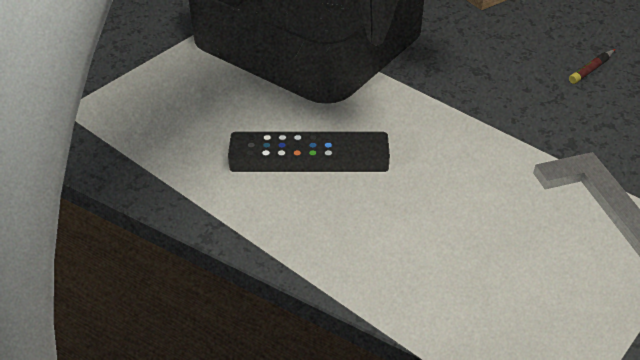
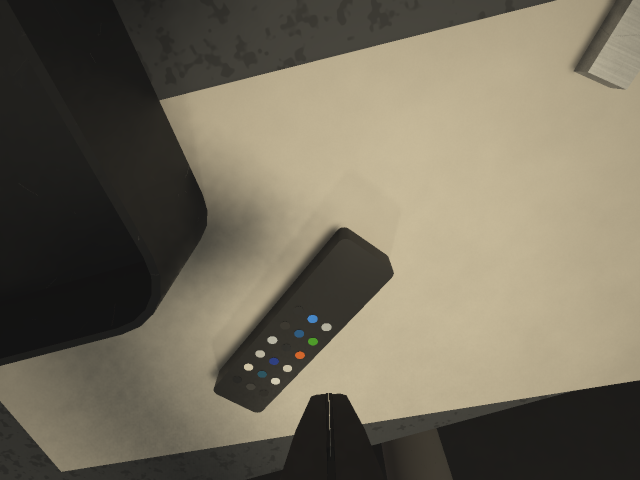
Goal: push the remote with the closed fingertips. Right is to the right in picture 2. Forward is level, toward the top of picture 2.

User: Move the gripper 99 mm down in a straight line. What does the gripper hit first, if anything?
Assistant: Nothing
